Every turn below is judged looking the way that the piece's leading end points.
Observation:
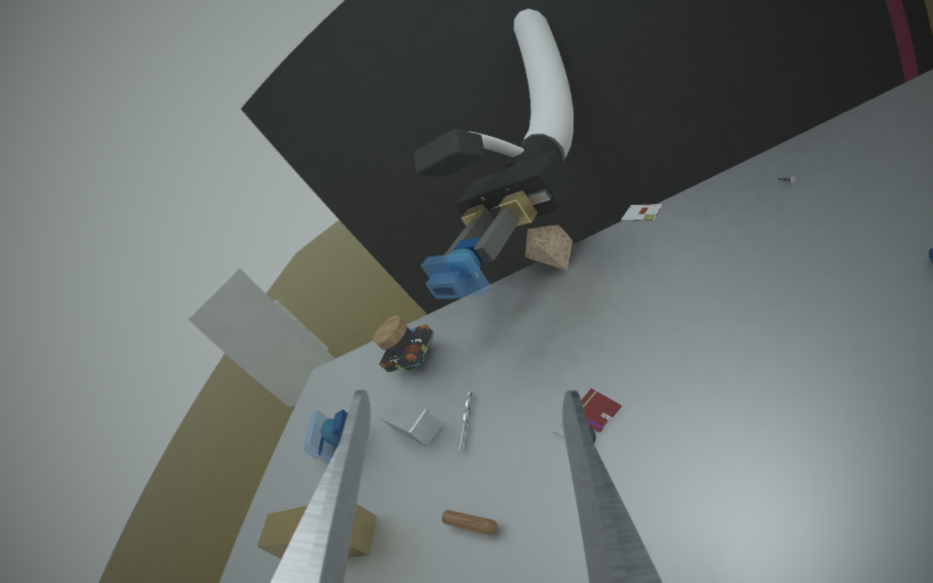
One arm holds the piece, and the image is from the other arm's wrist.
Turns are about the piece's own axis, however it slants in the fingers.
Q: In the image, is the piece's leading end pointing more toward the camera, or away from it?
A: toward
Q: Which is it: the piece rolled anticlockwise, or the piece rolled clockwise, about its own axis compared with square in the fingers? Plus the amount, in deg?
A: 6.5 deg anticlockwise
